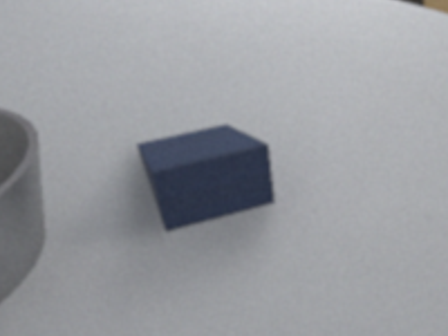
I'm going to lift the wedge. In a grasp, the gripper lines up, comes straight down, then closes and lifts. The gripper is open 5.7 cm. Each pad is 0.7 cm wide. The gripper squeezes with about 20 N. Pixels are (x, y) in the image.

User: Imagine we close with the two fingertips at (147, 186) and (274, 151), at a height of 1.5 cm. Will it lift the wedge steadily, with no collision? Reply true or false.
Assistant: true
